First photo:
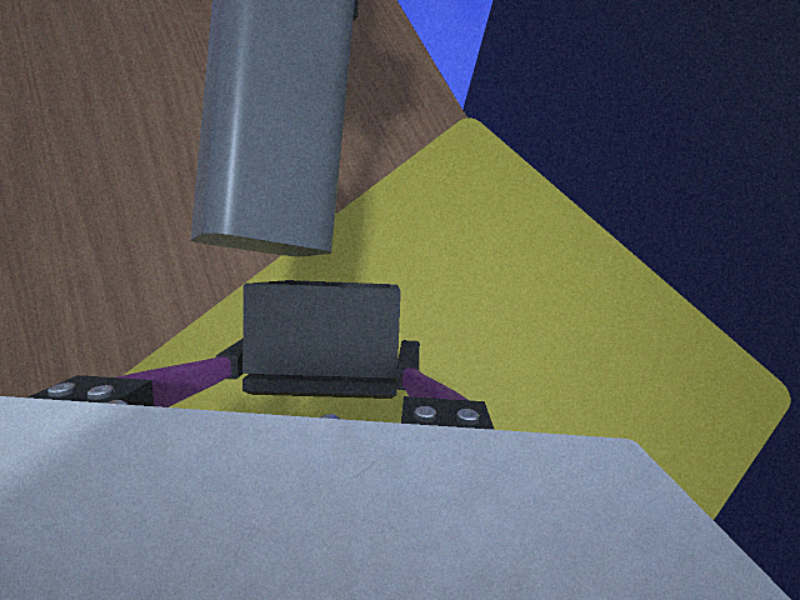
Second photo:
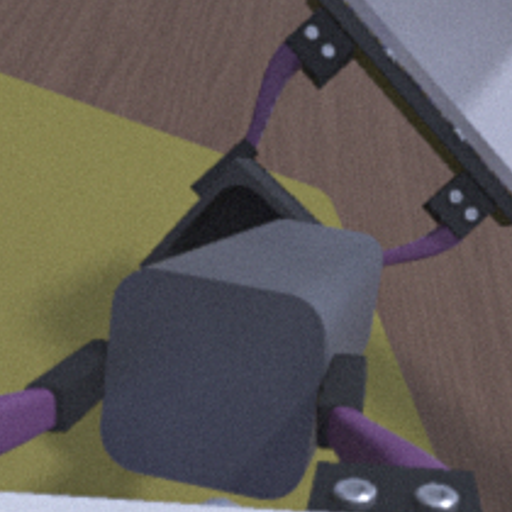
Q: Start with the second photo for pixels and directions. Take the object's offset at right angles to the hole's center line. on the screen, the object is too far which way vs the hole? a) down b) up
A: a
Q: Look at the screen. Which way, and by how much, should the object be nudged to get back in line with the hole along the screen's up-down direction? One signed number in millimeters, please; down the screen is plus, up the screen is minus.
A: -5.5 mm
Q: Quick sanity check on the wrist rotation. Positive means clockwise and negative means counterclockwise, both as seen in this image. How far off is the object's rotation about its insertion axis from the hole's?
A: -34°
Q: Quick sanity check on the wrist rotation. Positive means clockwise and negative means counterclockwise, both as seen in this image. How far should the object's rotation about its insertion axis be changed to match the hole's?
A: 34°
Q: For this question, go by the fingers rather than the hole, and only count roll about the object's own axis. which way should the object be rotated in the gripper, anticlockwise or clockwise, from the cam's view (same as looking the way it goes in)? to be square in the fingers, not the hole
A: anticlockwise
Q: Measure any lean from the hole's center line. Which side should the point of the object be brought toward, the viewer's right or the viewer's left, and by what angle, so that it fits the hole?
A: The viewer's left, 5°
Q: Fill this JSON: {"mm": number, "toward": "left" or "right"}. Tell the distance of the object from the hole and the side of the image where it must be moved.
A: {"mm": 25.1, "toward": "left"}
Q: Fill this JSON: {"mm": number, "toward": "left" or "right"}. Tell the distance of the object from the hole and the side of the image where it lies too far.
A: {"mm": 25.1, "toward": "right"}
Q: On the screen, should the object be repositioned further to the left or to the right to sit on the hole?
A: It should be repositioned further to the left.
